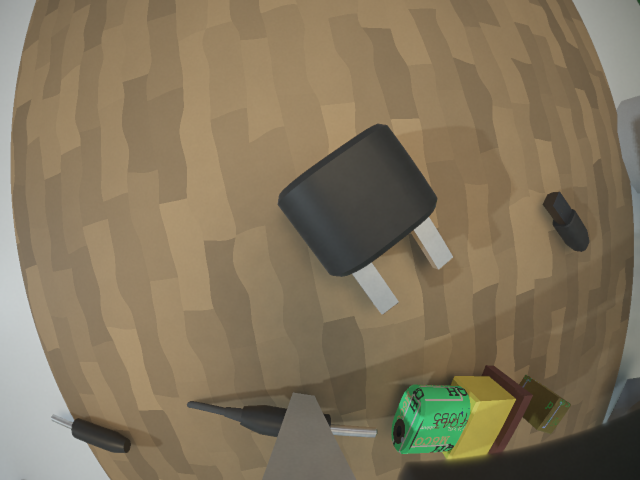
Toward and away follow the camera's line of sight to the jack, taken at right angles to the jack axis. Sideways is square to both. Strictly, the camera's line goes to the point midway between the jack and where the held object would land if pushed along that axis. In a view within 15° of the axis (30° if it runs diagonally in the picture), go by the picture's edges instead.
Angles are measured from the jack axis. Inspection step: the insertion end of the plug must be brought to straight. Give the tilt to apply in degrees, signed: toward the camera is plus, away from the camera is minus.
-3°

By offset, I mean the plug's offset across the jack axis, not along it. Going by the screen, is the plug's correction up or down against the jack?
The correction is up on the screen.

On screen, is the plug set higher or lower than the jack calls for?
lower

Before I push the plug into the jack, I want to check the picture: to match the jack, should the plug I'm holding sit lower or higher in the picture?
higher

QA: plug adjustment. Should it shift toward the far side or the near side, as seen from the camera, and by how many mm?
Near side, 3.1 mm

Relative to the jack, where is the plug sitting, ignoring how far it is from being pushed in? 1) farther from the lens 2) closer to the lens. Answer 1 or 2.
1

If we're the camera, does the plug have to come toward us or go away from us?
toward us
